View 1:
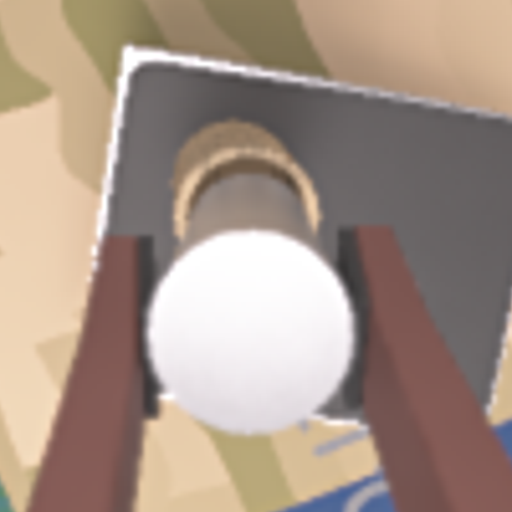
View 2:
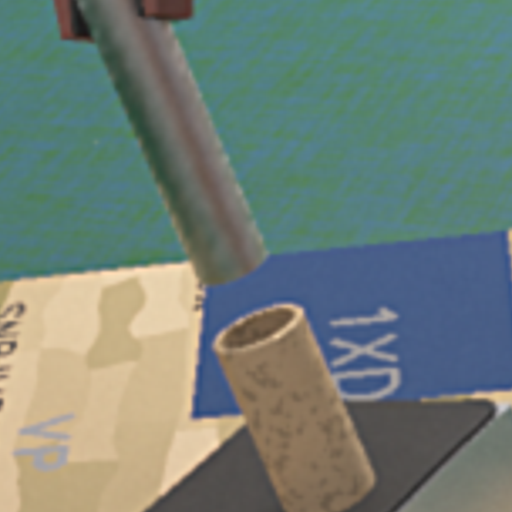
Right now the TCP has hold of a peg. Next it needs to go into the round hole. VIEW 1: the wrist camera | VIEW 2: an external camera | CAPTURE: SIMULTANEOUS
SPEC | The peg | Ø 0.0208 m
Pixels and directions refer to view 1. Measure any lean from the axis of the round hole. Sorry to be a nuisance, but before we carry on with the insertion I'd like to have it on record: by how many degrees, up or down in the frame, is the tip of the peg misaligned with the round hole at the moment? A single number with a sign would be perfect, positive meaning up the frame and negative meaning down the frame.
-3.5°
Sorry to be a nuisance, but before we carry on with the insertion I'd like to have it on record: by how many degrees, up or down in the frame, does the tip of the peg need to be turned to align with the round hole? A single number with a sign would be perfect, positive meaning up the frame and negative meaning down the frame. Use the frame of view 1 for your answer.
+3.5°
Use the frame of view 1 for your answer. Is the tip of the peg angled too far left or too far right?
Too far right
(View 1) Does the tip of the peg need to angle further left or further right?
Further left
